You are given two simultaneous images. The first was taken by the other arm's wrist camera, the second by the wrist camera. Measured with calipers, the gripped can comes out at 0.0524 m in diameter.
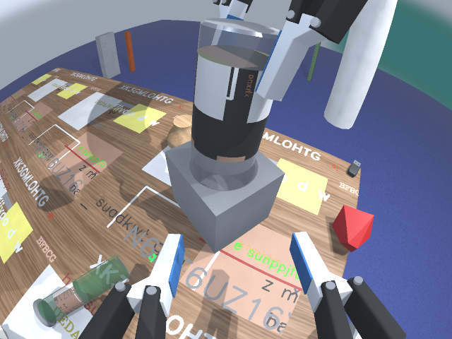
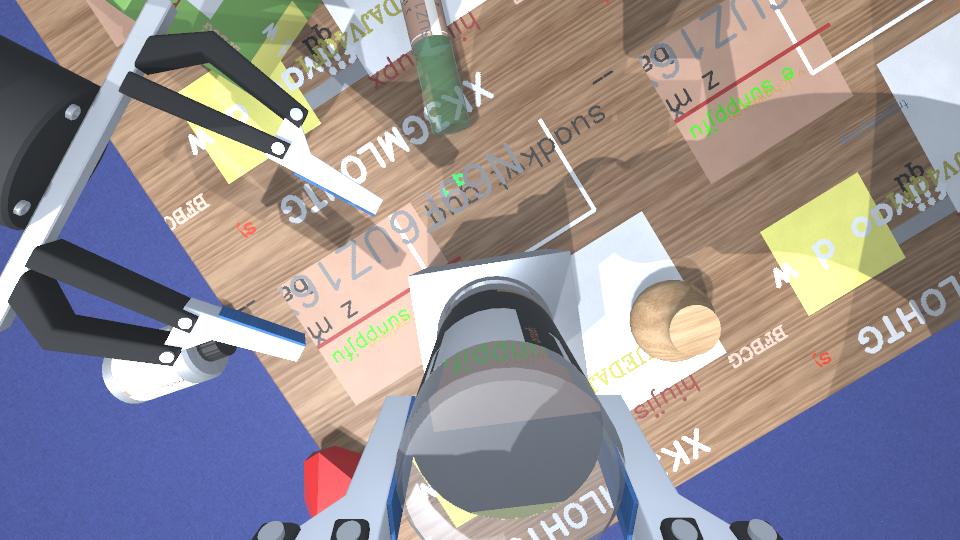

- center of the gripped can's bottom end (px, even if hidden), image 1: (223, 153)
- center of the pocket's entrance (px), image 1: (223, 163)
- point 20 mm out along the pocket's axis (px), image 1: (225, 145)
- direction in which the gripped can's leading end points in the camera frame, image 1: [-0.14, 0.70, 0.70]
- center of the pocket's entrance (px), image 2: (496, 335)
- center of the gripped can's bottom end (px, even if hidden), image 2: (497, 337)
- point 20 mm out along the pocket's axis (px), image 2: (497, 345)
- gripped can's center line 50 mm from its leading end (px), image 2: (501, 384)
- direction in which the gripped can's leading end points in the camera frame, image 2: [0.01, -0.16, 0.99]
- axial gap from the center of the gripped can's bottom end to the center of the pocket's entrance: 12 mm
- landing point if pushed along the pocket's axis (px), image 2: (496, 331)
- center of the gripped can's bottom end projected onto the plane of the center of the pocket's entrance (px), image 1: (222, 164)
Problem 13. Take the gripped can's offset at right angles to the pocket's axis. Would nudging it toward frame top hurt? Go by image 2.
Yes
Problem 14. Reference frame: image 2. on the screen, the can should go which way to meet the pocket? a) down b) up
a
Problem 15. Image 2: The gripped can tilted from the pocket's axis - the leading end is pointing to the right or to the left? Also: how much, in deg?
0°
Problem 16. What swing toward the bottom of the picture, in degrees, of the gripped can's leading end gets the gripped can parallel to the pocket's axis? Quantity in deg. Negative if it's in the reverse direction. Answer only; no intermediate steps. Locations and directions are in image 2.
5
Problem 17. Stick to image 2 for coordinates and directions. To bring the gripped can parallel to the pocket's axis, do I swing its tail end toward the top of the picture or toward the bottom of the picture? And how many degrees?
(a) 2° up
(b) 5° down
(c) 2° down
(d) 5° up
d
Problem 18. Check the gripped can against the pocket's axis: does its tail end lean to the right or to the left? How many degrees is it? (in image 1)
right, 5°
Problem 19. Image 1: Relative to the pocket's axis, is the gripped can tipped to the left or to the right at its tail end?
right
